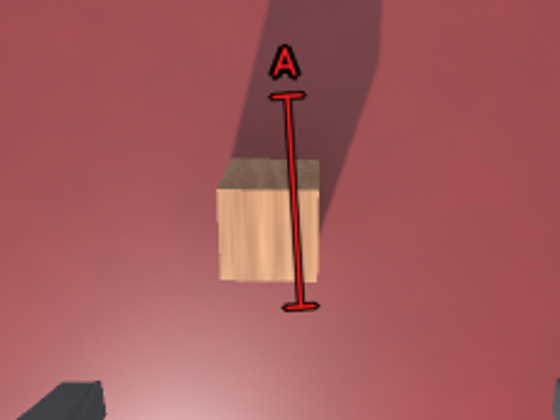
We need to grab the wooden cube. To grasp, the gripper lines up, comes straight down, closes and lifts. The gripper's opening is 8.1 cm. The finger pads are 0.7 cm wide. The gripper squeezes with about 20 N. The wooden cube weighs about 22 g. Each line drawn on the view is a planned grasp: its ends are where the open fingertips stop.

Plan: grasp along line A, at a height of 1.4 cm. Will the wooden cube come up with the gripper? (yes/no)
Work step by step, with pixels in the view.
Open fingertips: (287, 96) and (300, 306)
Way in: clear.
The fingers overlap it by 1.9 cm from their tips.
Width at the pads: 3.2 cm
Once gripped, the pads press on it head-on.
Weight: about 22 g
Center of mass: (271, 217), 0.8 cm horizontally from the middle of where it's gripped
The pads can hold that.
Answer: yes
